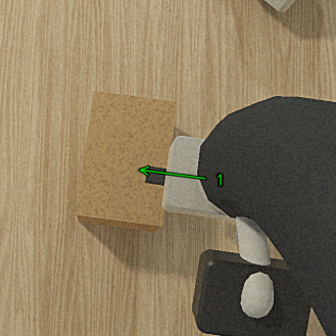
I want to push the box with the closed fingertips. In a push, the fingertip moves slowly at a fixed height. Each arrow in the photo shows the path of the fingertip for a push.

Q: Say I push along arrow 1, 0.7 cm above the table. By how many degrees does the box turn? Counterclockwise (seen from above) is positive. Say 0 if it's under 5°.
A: 0
